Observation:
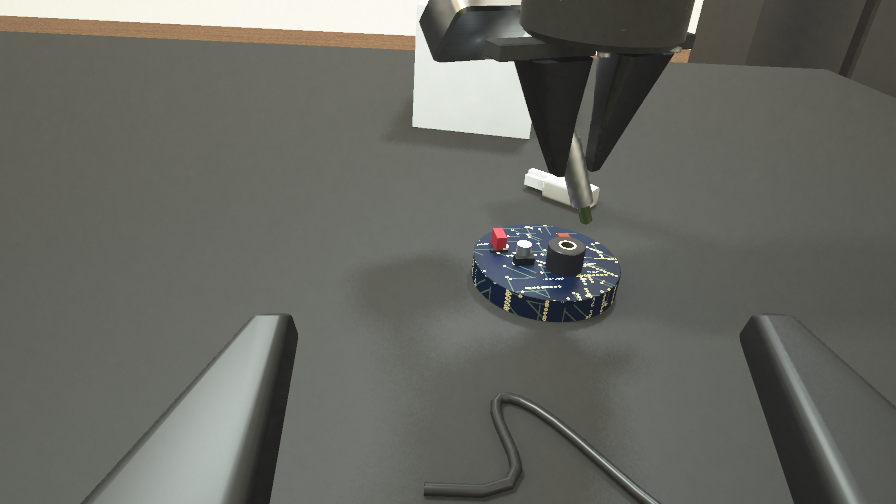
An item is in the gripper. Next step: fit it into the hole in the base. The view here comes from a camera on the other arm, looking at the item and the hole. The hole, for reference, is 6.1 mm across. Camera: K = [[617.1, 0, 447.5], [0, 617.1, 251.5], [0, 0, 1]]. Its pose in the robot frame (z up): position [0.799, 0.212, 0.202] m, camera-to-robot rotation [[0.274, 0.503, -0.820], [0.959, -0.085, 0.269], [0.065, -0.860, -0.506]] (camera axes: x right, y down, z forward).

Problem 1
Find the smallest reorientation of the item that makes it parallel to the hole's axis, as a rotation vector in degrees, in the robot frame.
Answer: [-22, 2, 0]
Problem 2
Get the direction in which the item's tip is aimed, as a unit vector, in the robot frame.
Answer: [0.03, 0.37, -0.93]
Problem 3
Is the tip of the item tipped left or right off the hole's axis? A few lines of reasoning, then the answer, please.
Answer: Tip at [586, 221]
30 mm back along its center line: [573, 164]
If it were straight, that would be at [599, 159]
The difference has a component of 23.8 px left
At about 2.39 px/mm, that's 23.8 / 2.39 = 10.0 mm
Its top leans asin(10.0 / 30) = 19° that way, so its tip points right
Answer: right
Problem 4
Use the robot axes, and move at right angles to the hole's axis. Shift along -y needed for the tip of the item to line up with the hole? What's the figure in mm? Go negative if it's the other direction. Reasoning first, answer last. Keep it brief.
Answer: Move right ≈ -6.4 mm, along [0.52, 0.85, 0.00]
Move to the far side ≈ -1.8 mm, along [-0.85, 0.52, 0.00]
y: -6.4 × 0.85 + -1.8 × 0.52 = -6.4 mm
Answer: 6.4
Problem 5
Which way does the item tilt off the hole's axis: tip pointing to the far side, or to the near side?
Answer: far side
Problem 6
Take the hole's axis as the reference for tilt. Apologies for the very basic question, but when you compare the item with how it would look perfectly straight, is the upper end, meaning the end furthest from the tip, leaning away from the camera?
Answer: No
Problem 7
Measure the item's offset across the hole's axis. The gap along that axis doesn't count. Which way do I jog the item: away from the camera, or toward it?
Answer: toward
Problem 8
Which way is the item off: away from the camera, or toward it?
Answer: away
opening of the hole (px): [567, 245]
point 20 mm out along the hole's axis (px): [574, 206]
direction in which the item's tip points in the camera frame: [0.30, 0.78, 0.55]
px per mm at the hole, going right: 2.2
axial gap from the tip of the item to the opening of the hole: 12.6 mm
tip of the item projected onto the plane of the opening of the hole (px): [581, 245]
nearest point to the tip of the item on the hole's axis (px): [572, 221]
